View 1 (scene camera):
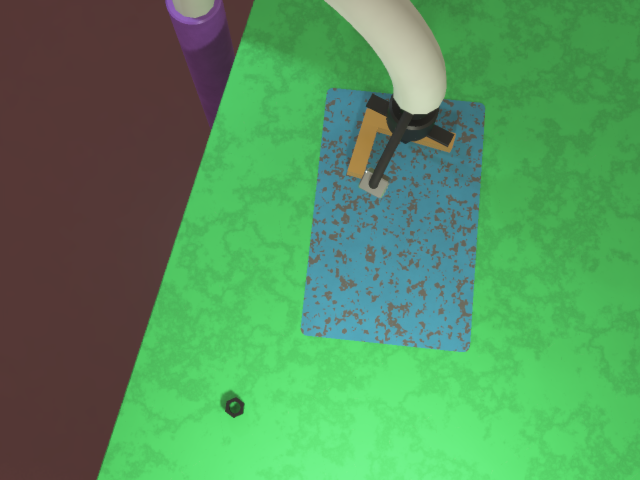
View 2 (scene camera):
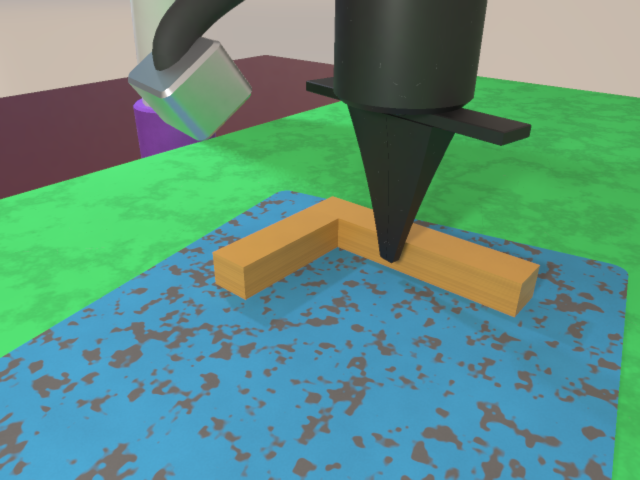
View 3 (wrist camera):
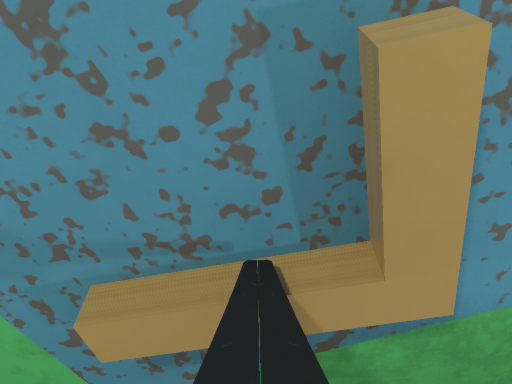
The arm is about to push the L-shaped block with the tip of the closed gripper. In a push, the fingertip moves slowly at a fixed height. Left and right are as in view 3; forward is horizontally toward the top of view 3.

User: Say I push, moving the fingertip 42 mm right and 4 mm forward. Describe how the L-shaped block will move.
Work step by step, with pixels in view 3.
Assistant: The push goes from [257, 264] to [370, 254].
In view 3, it goes mostly right.
The center of mass is at [307, 257].
The push's line passes through the center of mass.
Pushing right, through the center of mass, slides it with almost no turn.
Answer: It slides along with almost no turn.

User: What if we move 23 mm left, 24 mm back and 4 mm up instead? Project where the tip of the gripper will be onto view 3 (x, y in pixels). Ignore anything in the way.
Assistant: [200, 313]

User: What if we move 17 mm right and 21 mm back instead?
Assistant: [298, 300]
